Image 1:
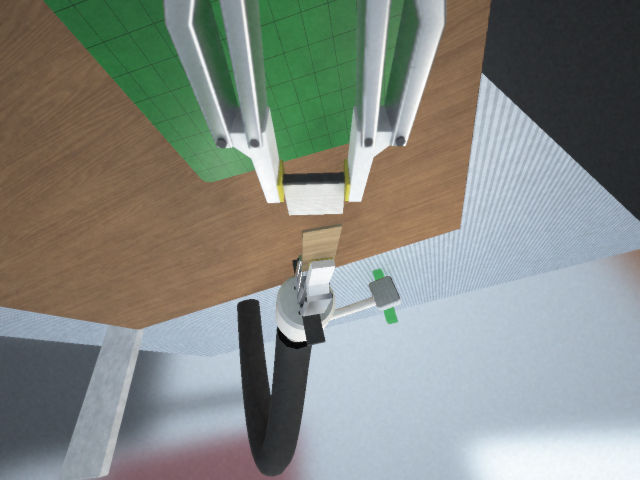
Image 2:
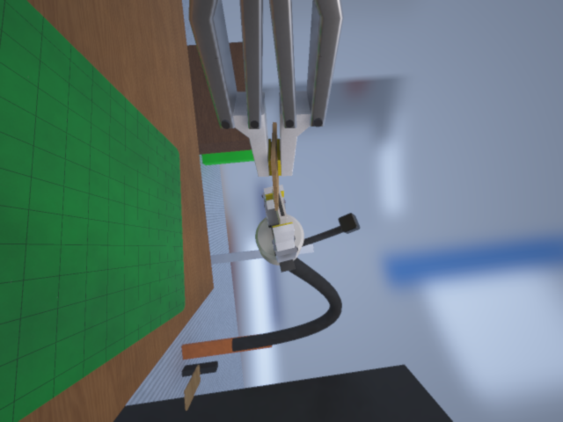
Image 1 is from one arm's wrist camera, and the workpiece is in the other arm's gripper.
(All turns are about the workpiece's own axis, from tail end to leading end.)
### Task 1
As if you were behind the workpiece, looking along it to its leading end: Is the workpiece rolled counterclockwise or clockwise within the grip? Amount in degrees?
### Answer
3° clockwise
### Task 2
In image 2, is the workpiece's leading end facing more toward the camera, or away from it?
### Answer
Away
